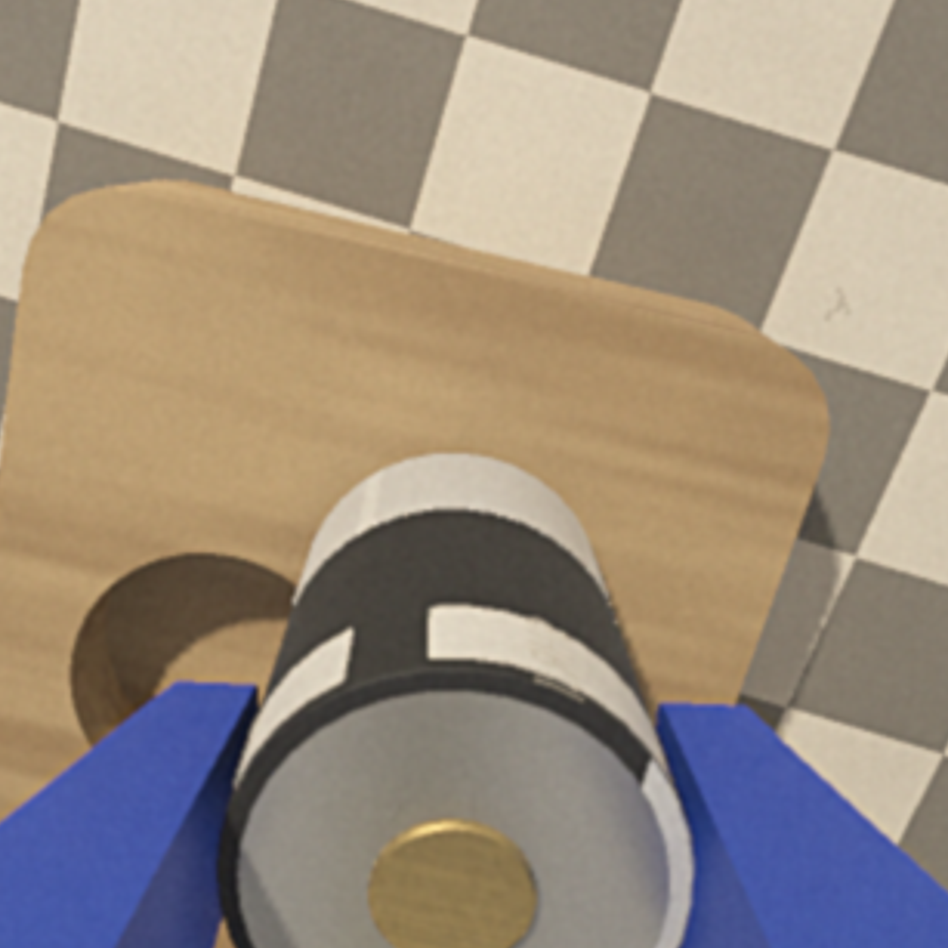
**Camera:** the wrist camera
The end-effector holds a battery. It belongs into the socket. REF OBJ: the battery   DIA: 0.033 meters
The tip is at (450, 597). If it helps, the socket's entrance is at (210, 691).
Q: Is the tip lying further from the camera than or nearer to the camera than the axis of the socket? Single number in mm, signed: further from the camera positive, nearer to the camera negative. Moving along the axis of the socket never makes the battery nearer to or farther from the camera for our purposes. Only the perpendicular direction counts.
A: -20.1

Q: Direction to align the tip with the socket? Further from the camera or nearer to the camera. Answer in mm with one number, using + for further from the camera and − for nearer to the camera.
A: 20.1

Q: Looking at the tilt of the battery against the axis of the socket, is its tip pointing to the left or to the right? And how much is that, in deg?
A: 1° left

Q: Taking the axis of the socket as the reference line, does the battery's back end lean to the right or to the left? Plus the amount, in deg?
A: 1° right

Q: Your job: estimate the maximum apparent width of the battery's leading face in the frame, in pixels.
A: 295

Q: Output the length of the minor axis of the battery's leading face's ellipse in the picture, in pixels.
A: 277

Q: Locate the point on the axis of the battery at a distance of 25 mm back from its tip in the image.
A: (450, 685)

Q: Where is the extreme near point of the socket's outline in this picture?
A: (245, 559)

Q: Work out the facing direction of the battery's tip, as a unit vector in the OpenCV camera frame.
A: [0.07, -0.37, 0.93]

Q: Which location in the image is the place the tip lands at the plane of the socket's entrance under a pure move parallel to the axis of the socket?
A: (450, 593)

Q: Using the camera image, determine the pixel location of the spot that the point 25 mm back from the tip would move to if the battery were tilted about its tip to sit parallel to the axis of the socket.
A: (444, 683)
